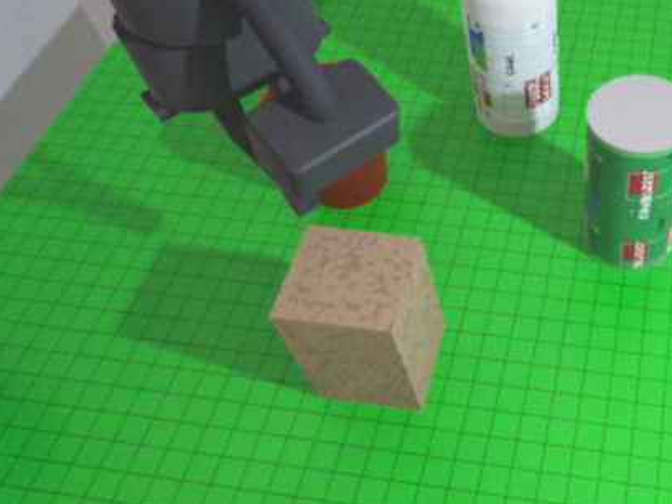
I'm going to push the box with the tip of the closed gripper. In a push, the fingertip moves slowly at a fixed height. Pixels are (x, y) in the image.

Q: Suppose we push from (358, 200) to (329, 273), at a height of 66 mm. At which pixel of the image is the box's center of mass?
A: (367, 322)

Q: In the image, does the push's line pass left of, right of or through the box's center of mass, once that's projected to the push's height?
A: Left of it

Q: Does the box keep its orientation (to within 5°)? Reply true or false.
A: false
